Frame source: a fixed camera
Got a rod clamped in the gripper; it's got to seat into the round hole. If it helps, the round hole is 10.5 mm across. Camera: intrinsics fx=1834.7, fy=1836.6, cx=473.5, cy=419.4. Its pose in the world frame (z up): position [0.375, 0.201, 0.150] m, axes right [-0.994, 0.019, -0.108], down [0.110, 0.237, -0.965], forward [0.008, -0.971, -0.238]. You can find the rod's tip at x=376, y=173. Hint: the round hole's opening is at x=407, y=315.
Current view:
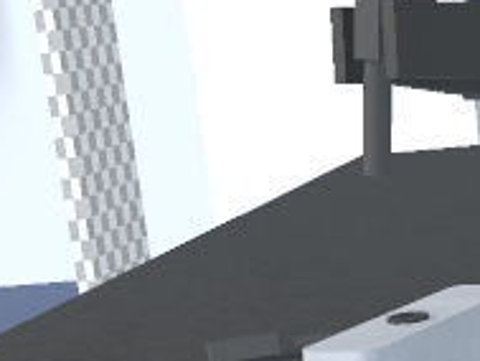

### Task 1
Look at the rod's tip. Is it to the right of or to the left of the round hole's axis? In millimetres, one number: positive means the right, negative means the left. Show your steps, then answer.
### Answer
Tip at x=376, y=173, round hole at x=407, y=315
Gap along the axis ≈ 41.8 mm
Pushed straight in, it lands at x=393, y=307
Its miss has a component of 13.3 px to the left
Scale that way ≈ 3.25 px/mm
Offset = 13.3 / 3.25 = 4.1 mm
Answer: -4.1

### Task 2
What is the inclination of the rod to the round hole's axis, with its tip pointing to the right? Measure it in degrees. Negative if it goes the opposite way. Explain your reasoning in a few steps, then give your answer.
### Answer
Tip at x=376, y=173
50 mm back along its center line: x=379, y=7
If it were straight, that would be at x=356, y=7
The difference has a component of 22.1 px to the right
At about 3.34 px/mm, that's 22.1 / 3.34 = 6.6 mm
Its tail end leans asin(6.6 / 50) = 8° that way, so its tip points to the left
Answer: -8

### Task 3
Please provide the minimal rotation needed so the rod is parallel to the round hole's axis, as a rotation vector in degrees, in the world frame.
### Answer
[6, 8, 0]

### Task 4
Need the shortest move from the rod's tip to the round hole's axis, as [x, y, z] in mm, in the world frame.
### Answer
[-4.8, 17.4, 0.0]

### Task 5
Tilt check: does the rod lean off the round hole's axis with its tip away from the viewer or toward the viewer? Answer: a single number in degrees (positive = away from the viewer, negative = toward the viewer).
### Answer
7

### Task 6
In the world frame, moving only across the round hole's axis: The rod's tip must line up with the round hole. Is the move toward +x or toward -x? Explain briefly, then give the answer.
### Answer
Move to the right ≈ 4.1 mm, along [-1.00, -0.04, 0.00]
Move away from the viewer ≈ -17.6 mm, along [0.04, -1.00, 0.00]
x: 4.1 × -1.0 + -17.6 × 0.04 = -4.8 mm
Answer: -x

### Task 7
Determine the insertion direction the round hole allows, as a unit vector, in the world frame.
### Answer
[0.00, 0.00, -1.00]

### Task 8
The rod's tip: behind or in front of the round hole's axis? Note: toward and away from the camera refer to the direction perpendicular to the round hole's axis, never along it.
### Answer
Behind

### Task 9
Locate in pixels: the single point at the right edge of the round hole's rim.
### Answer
x=424, y=313

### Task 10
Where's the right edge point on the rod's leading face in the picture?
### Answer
x=390, y=173

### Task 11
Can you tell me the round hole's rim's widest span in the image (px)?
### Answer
34 px

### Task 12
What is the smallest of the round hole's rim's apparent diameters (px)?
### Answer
6 px

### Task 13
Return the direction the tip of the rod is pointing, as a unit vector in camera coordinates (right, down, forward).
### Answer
[-0.03, 0.94, 0.34]

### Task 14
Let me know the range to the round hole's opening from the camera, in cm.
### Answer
55.8 cm

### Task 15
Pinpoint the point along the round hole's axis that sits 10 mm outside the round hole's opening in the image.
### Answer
x=403, y=282
